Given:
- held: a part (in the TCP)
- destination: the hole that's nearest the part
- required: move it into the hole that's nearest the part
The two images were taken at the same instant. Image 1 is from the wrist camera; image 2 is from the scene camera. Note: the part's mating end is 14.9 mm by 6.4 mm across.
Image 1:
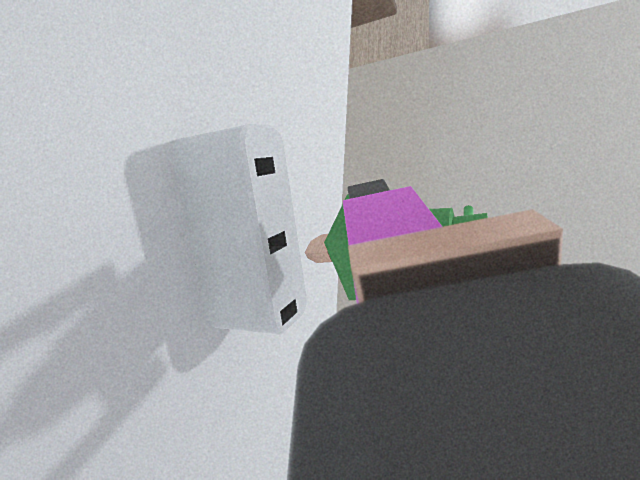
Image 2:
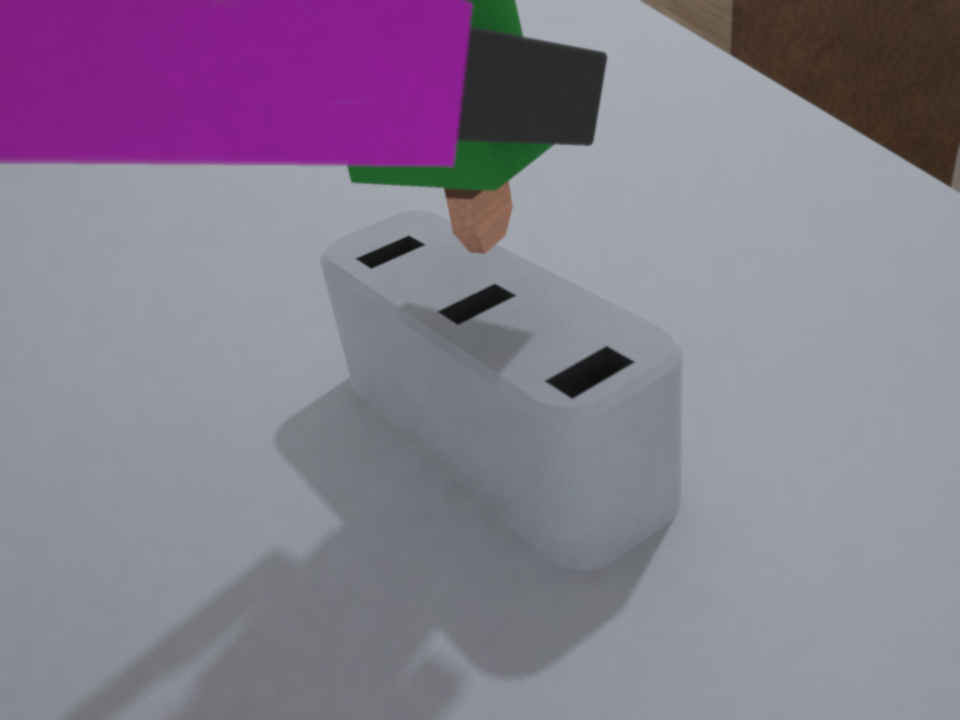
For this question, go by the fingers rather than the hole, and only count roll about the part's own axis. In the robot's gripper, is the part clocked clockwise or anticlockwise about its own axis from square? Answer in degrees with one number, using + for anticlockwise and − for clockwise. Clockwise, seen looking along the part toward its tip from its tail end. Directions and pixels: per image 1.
10
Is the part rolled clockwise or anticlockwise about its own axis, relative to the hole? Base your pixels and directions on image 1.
Anticlockwise
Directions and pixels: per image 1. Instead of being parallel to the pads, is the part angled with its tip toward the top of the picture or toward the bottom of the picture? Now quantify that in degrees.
Down, 4°
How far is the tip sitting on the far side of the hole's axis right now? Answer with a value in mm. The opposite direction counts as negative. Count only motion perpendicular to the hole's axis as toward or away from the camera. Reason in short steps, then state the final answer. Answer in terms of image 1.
Image 1: tip at [308, 249], hole at [277, 242]
Image 2: tip at [487, 244], hole at [477, 303]
Let g be the gap along the axis, d the offset away from image 1's camera, and s the offset downward in image 1
s ≈ 4.0 mm
In image 1 it looks 15.4 mm out along the axis: 0.84 g + 0.54 d - 0.01 s = 15.4
In image 2 it looks 4.2 mm across the axis (right is positive): 0.95 d + 0.3 s = 4.2
Solving: g = 16.4 mm, d = 3.2 mm
Answer: 3.2
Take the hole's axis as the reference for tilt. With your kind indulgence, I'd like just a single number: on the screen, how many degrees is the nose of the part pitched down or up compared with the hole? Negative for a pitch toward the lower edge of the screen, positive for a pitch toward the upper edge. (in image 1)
-4°
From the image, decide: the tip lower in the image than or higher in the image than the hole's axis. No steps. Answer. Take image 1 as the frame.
Lower
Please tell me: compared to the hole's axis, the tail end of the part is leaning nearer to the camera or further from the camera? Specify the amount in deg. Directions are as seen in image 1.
Nearer, 1°
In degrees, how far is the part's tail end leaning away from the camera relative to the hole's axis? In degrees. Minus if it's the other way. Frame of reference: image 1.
-1
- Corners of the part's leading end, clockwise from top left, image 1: [310, 240], [313, 246], [307, 258], [304, 252]
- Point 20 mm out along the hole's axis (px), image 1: [312, 241]
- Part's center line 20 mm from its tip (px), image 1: [345, 245]
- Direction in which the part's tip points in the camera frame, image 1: [-0.88, 0.09, 0.46]
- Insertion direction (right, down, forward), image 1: [-0.90, 0.03, 0.44]
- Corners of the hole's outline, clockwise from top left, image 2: [436, 311], [495, 283], [516, 295], [457, 325]
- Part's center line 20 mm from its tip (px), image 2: [472, 156]
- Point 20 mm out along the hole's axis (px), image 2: [465, 225]
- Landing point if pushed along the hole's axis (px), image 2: [496, 307]
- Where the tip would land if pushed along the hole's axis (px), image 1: [281, 249]
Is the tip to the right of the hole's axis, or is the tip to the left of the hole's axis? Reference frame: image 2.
Right
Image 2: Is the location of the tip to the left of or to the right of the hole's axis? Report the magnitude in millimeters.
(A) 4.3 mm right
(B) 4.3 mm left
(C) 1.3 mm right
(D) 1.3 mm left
A
